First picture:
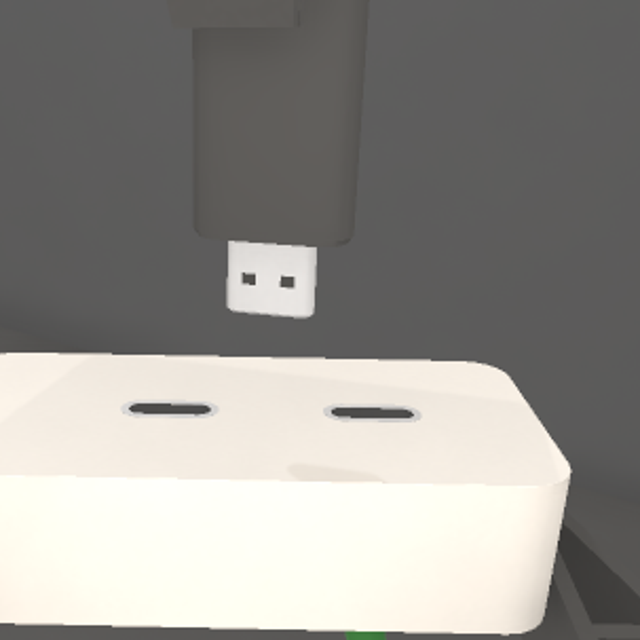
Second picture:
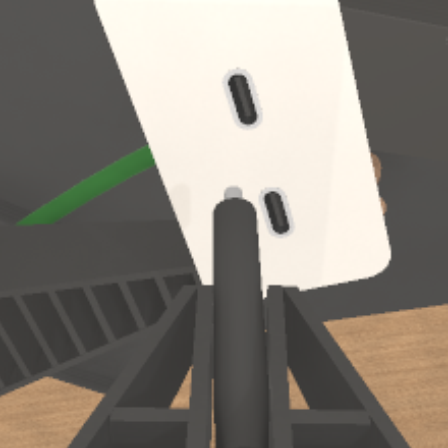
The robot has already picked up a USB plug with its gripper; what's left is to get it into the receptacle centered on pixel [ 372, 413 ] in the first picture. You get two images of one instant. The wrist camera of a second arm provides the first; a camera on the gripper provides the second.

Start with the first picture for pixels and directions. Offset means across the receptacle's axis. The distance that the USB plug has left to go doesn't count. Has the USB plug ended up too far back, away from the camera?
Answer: No
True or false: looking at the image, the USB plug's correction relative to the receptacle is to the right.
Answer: True
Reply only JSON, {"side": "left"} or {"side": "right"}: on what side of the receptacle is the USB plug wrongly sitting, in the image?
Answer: {"side": "left"}
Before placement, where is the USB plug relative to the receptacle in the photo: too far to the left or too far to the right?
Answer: It's too far to the left.
